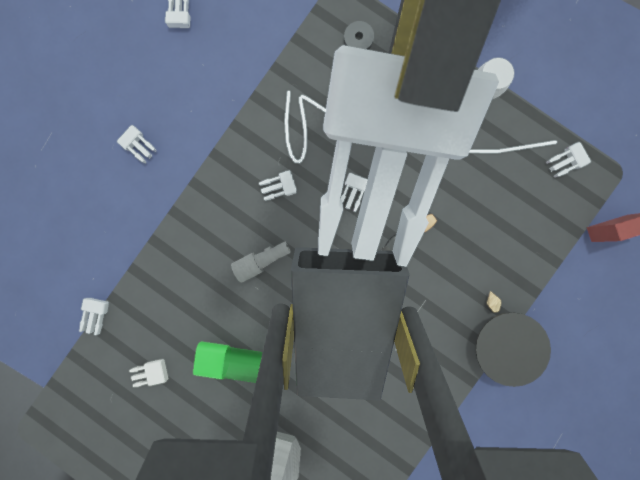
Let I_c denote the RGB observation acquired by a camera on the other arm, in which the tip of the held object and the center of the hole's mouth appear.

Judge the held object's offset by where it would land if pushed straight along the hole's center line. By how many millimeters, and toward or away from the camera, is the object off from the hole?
2 mm away from the camera.
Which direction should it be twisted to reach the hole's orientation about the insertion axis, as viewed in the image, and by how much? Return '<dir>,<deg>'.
clockwise,2
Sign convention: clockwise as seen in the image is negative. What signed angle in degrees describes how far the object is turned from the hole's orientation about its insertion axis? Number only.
2
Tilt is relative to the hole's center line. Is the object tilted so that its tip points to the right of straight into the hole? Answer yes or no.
no
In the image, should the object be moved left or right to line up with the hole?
Left
